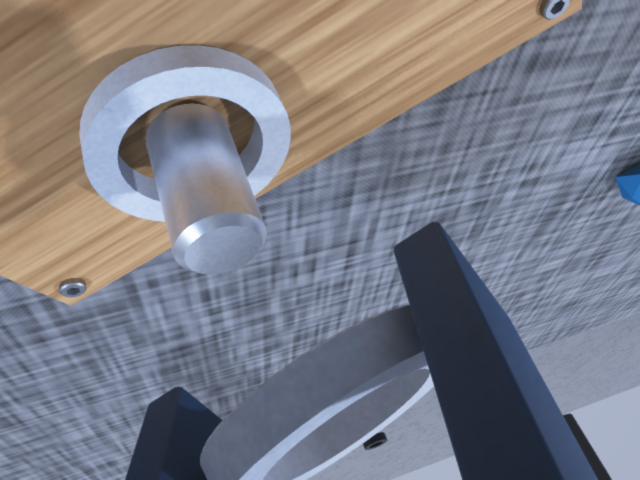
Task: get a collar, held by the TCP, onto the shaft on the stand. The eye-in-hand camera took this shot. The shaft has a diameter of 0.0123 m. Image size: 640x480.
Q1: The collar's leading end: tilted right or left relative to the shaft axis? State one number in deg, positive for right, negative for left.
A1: -12

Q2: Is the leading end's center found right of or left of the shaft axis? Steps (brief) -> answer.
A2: Leading end at (324,389), shaft at (223,251)
Gap along the axis ≈ 21.4 mm
Pushed straight on, it lands at (268,240)
Its miss has a component of 46.5 px right
Scale that way ≈ 7.75 px/mm
Offset = 46.5 / 7.75 = 6.0 mm
Answer: right

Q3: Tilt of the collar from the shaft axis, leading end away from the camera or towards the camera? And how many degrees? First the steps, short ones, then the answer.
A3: If it were straight, the collar would be seen about 71° from end-on
It's seen about 76° from end-on
Its rear end leans 76 - 71 = 5° away from the camera, so its leading end points towards the camera
Answer: towards, 5°

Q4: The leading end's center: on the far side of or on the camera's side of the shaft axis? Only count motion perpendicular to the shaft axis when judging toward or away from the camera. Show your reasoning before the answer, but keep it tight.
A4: Leading end at (324,389), shaft at (223,251)
Gap along the axis ≈ 21.4 mm
Pushed straight on, it lands at (268,240)
Its miss has a component of 4.0 px away from the camera
Scale that way ≈ 4.42 px/mm
Offset = 4.0 / 4.42 = 0.9 mm
Answer: far side

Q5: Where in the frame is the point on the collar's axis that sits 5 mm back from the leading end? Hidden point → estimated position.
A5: (349,428)

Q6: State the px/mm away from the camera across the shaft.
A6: 4.5

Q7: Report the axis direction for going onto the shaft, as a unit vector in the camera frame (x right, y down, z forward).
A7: [-0.34, -0.77, 0.54]
